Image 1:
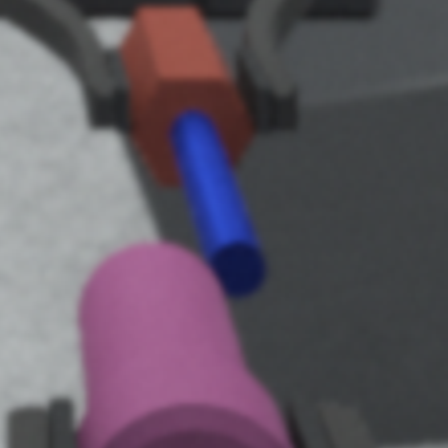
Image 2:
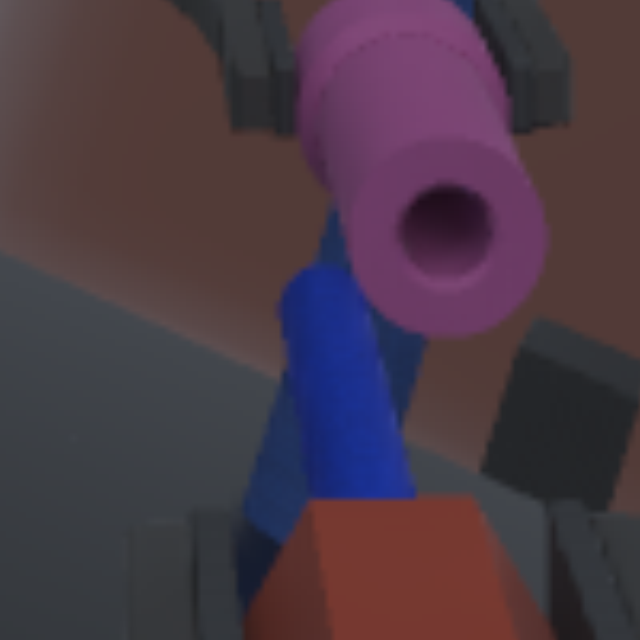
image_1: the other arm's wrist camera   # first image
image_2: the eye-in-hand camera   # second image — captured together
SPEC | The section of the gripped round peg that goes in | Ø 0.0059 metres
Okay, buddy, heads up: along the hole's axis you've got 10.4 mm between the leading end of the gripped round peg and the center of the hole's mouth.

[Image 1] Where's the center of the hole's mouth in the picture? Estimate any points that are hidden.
(151, 316)

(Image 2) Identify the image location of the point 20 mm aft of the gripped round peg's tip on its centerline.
(355, 461)

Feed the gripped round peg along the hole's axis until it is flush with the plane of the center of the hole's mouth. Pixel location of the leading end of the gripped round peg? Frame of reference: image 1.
(255, 319)

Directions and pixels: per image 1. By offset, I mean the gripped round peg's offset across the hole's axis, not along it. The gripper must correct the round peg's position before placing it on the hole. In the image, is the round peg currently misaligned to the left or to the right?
To the right

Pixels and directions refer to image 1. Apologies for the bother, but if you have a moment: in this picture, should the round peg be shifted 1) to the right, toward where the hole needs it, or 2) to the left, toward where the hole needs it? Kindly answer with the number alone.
2

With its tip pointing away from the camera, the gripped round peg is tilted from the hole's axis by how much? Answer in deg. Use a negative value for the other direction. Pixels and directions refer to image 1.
0.4

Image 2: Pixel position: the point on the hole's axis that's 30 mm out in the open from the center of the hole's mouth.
(526, 452)

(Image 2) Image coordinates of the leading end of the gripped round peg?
(323, 309)

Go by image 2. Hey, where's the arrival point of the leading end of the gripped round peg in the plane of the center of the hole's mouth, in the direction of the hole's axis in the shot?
(308, 243)

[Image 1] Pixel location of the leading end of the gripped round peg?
(237, 269)

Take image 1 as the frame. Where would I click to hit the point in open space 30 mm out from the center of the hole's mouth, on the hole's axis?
(125, 190)

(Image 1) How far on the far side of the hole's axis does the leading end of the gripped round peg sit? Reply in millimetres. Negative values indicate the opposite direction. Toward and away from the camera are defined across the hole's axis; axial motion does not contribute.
3.0

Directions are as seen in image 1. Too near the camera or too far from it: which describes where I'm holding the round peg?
Too far from it.

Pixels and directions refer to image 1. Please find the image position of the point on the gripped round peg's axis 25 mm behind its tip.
(205, 172)

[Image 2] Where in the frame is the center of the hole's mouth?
(447, 237)
